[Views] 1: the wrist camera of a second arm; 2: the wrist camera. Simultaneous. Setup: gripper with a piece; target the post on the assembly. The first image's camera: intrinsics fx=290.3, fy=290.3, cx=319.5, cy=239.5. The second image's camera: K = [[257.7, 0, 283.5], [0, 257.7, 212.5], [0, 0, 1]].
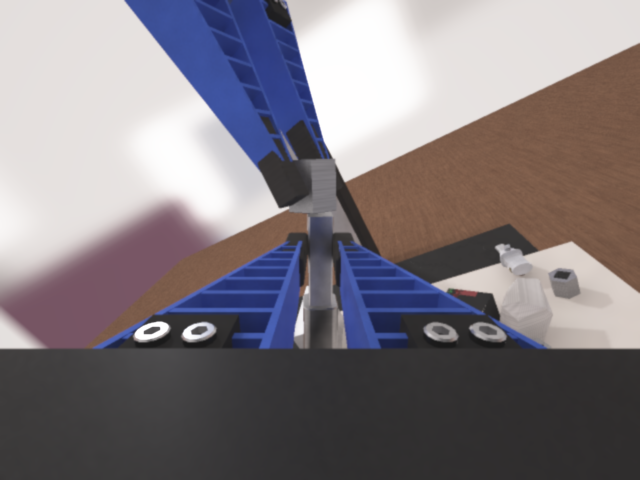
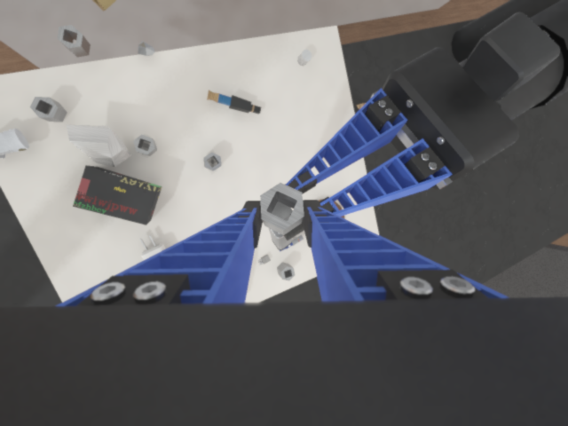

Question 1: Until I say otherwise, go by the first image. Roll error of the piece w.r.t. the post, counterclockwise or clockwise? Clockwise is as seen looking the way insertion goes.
Counterclockwise

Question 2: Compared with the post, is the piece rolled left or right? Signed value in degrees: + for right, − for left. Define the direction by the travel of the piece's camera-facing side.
28.4

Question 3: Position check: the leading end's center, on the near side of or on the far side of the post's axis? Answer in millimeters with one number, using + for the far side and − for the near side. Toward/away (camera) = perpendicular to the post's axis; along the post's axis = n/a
1.0
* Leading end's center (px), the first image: [312, 209]
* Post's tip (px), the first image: [320, 214]
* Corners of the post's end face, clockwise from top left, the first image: [307, 211], [331, 211], [333, 216], [308, 216]
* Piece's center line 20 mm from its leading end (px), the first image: [311, 169]
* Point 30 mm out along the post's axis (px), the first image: [320, 153]
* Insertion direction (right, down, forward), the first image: [0.00, 0.96, 0.29]
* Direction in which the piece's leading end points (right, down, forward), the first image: [0.03, 0.96, 0.27]
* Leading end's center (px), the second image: [282, 214]
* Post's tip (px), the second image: [280, 209]
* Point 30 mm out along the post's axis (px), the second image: [279, 196]
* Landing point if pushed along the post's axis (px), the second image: [282, 215]
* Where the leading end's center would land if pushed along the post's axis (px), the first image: [312, 213]

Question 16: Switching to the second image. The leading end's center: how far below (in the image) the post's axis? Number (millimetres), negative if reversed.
3.7

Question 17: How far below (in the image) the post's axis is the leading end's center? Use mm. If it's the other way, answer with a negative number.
3.7
